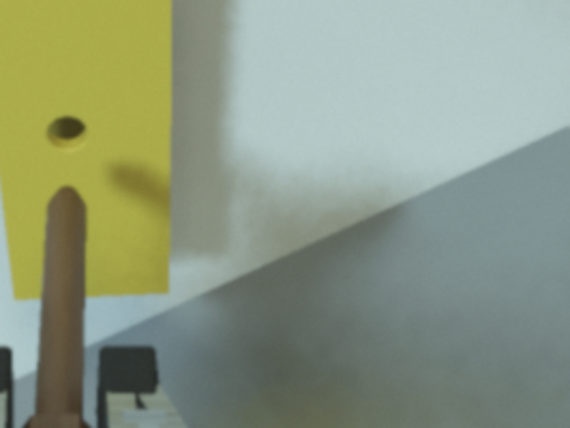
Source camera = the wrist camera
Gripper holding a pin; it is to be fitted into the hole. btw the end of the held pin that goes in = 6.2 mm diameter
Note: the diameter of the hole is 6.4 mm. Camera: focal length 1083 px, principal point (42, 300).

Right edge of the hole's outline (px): (86, 133)
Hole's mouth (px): (67, 134)
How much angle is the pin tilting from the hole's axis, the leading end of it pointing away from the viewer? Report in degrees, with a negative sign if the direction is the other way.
1
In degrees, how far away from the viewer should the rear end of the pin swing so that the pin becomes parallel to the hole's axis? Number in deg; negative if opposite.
1
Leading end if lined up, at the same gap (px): (67, 186)
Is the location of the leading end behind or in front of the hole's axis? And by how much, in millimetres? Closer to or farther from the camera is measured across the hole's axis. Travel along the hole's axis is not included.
1.6 mm behind
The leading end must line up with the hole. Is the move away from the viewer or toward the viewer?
Toward
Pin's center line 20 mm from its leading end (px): (63, 277)
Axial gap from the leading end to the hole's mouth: 14.3 mm
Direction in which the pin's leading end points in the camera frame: [0.04, -0.67, 0.74]
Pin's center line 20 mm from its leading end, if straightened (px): (67, 279)
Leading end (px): (67, 194)
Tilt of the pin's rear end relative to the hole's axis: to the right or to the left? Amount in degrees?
2 deg left
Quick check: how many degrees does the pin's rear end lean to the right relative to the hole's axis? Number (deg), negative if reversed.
-2
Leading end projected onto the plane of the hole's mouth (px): (66, 142)
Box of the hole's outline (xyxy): [47, 117, 86, 150]
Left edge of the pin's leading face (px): (56, 194)
